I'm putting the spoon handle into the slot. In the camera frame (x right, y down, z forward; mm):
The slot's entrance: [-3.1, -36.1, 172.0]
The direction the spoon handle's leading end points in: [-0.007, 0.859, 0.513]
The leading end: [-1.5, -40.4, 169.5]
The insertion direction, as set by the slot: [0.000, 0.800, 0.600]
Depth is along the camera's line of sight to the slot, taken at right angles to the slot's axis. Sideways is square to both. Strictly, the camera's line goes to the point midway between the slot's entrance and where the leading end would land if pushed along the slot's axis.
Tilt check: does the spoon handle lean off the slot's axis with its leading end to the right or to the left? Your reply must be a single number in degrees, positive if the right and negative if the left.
0
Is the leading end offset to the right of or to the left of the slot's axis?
right
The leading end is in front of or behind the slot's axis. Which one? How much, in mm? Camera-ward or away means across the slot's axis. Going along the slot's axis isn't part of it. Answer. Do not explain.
behind, 0.6 mm
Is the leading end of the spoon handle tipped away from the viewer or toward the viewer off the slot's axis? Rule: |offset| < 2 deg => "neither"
toward
